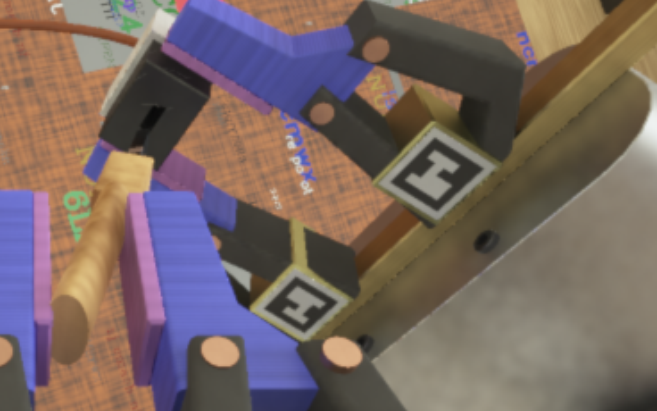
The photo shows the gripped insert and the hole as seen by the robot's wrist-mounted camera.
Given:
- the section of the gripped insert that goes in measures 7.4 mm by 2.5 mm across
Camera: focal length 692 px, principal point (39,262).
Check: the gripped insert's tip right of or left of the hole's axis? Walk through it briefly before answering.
Leading end at (142,142), hole at (151,118)
Gap along the axis ≈ 10.5 mm
Pushed straight in, it lands at (147,122)
Its miss has a component of 3.1 px left
Scale that way ≈ 4.67 px/mm
Offset = 3.1 / 4.67 = 0.7 mm
Final answer: left
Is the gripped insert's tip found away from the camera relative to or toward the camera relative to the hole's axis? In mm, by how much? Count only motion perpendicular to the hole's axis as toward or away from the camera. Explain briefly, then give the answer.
Leading end at (142,142), hole at (151,118)
Gap along the axis ≈ 10.5 mm
Pushed straight in, it lands at (147,122)
Its miss has a component of 4.5 px away from the camera
Scale that way ≈ 4.39 px/mm
Offset = 4.5 / 4.39 = 1.0 mm
Final answer: 1.0 mm away
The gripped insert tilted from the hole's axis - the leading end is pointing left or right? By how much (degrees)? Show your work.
Leading end at (142,142)
50 mm back along its center line: (82,290)
If it were straight, that would be at (103,285)
The difference has a component of 19.7 px left
At about 6.83 px/mm, that's 19.7 / 6.83 = 2.9 mm
Its rear end leans asin(2.9 / 50) = 3° that way, so its leading end points right
Final answer: 3° right
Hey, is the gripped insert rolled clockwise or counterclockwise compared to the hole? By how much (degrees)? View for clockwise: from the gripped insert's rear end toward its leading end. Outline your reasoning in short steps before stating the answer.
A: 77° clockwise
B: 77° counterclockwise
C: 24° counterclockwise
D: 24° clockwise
Across its leading end, its midline runs from (136,141) to (148,143)
Matched to the hole, that would run from (136,139) to (147,145)
So it's rolled about 24° counterclockwise
Final answer: C
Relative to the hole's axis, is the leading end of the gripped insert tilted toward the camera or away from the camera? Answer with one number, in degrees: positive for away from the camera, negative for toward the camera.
-2
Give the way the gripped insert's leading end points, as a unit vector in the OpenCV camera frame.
[0.29, -0.57, 0.77]
